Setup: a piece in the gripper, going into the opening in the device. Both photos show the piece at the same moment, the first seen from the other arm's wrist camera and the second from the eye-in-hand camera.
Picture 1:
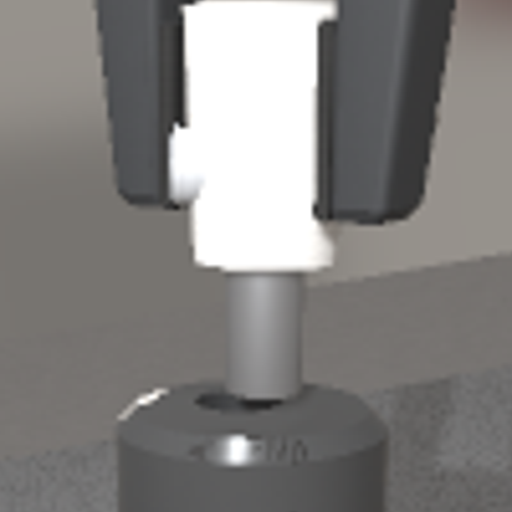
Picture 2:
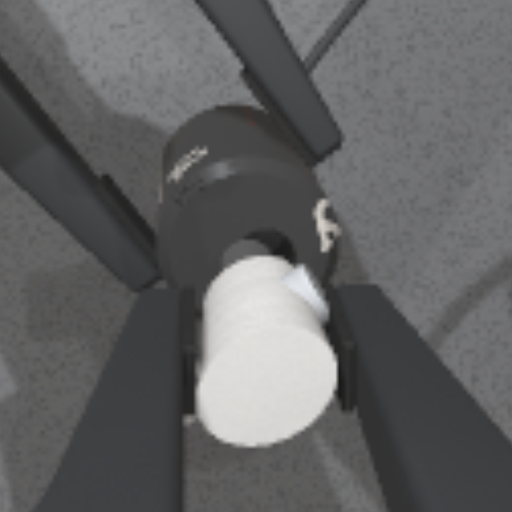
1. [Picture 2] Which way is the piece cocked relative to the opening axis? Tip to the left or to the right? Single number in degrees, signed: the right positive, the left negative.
1
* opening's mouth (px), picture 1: (239, 400)
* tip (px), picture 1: (263, 390)
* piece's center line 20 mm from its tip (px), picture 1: (266, 218)
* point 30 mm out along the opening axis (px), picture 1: (237, 142)
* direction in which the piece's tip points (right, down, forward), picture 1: [0.00, 0.98, 0.19]
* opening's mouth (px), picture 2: (265, 258)
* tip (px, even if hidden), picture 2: (247, 263)
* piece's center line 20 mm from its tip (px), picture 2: (255, 312)
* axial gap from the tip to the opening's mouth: 1.6 mm
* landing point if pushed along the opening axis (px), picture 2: (246, 260)
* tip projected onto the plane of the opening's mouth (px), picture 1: (263, 403)
